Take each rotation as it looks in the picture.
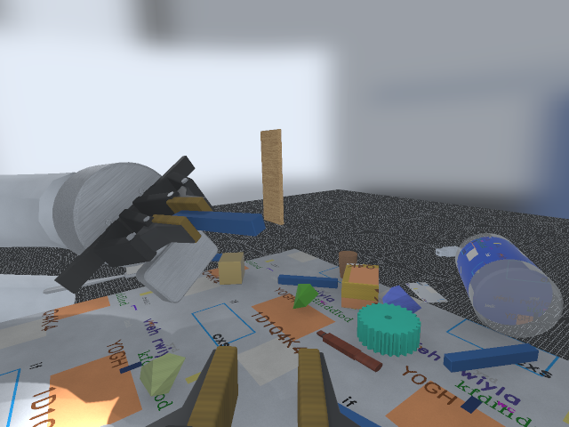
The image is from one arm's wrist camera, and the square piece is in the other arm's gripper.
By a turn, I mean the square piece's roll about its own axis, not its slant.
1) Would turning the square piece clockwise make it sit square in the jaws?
no
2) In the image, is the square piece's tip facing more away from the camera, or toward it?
toward
